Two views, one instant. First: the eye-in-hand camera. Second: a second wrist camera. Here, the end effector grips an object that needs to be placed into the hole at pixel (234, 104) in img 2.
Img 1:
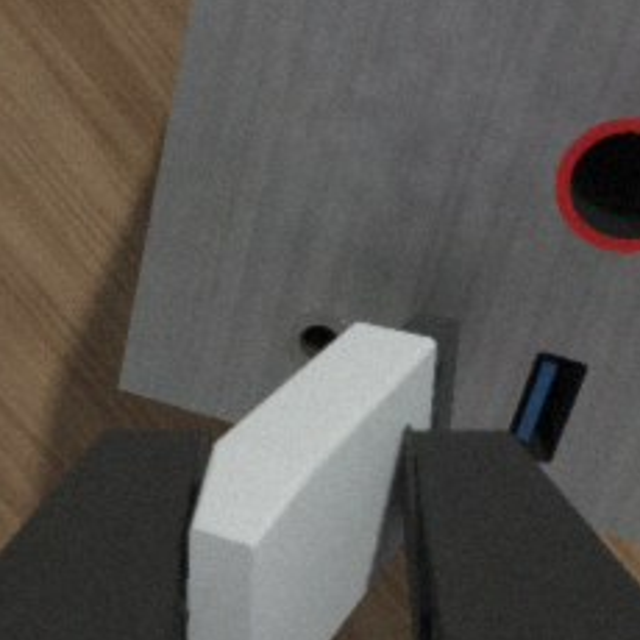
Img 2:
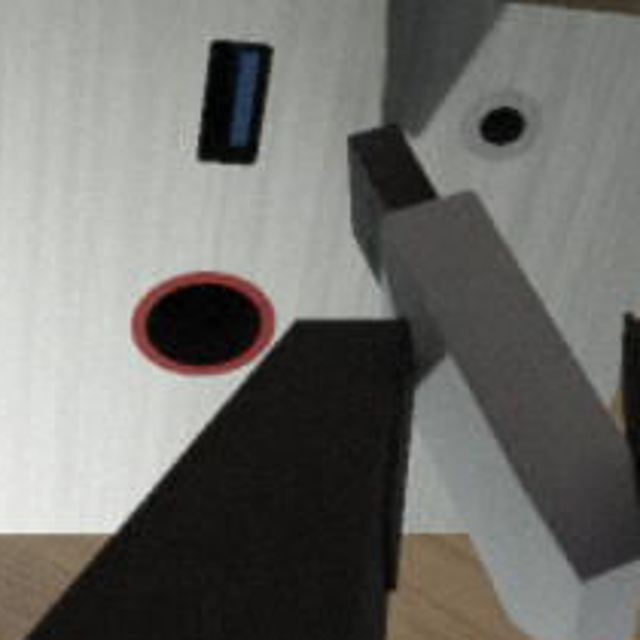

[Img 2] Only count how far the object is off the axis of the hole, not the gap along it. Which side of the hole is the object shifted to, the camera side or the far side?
The far side, 6 mm.

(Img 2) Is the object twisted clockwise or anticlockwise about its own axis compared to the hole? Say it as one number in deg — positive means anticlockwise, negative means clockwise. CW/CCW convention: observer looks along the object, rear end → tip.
+12

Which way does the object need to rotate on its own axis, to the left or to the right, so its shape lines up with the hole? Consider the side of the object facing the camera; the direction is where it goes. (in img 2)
right

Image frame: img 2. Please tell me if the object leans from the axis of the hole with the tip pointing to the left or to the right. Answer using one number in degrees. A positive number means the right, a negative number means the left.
-15

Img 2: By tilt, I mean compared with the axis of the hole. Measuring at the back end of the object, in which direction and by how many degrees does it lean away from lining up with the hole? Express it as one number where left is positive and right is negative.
-15°

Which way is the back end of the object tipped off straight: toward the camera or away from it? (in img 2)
The back end is tipped away from the camera.

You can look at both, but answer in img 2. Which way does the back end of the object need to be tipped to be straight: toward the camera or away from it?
The back end needs to be tipped toward the camera.
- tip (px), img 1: (434, 371)
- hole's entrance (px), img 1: (544, 408)
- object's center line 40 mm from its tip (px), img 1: (245, 577)
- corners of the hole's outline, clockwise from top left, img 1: (538, 349), (589, 364), (550, 465), (500, 450)
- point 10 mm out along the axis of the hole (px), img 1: (542, 465)
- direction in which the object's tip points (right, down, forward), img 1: [0.42, -0.29, 0.86]
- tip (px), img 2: (373, 177)
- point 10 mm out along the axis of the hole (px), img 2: (236, 175)
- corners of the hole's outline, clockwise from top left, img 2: (210, 38), (275, 44), (256, 166), (195, 162)
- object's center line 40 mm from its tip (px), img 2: (581, 562)
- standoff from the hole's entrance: 5 mm
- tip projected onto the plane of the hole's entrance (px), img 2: (368, 146)
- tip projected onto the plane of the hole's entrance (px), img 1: (438, 348)

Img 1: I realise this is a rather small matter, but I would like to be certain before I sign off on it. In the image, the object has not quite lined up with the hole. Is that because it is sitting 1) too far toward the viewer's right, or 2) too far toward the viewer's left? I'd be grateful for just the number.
2

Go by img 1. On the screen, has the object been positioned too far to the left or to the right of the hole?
It has been positioned too far to the left.
